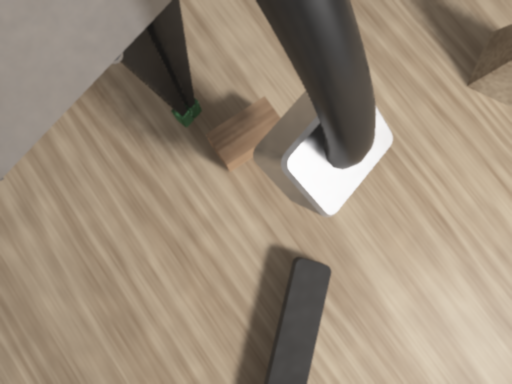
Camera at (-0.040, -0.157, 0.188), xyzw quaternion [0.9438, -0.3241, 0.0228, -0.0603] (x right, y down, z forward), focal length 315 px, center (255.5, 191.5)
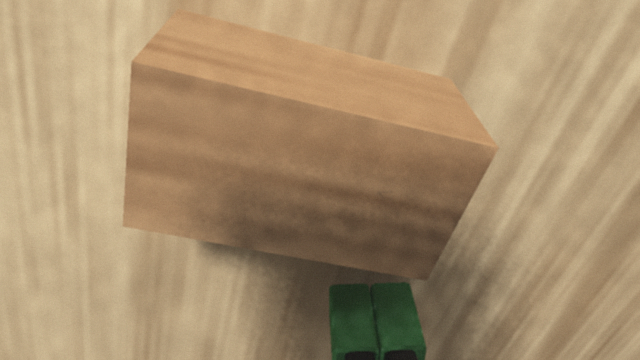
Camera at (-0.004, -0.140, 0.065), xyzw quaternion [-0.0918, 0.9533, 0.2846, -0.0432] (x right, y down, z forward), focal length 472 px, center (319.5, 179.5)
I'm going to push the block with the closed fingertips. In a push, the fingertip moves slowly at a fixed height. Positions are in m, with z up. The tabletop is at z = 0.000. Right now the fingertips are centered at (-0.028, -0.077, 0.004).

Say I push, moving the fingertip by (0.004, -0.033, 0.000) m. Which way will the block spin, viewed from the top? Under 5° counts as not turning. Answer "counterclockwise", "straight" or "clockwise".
counterclockwise
